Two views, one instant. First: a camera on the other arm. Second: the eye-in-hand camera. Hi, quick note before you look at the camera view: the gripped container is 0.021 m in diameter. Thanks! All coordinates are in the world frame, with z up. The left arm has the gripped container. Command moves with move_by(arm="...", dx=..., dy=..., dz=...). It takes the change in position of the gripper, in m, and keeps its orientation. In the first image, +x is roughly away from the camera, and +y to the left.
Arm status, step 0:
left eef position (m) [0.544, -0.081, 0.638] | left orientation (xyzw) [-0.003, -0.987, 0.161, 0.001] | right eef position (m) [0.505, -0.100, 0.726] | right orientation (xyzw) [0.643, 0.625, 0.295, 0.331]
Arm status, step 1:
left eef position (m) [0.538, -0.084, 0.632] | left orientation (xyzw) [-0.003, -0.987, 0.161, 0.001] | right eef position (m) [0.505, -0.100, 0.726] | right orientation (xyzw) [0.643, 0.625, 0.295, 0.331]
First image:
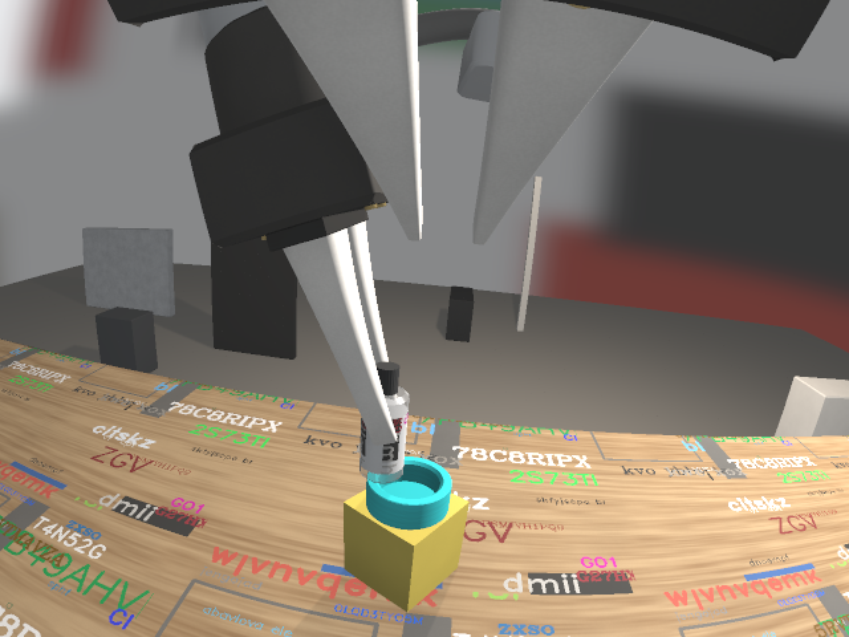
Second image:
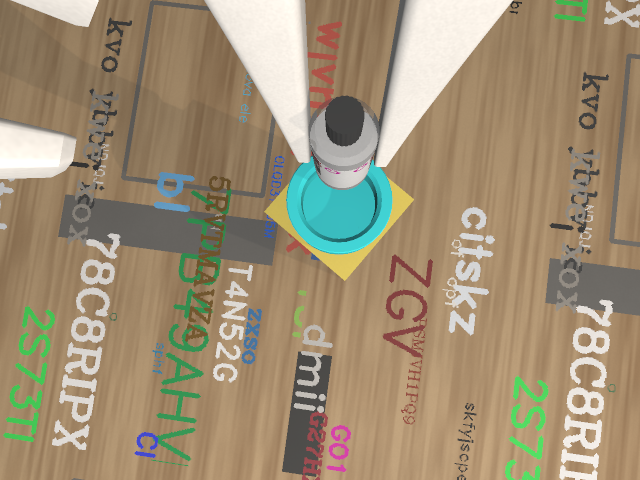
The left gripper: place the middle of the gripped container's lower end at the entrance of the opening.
move_by(arm="left", dx=0.000, dy=-0.014, dz=-0.001)
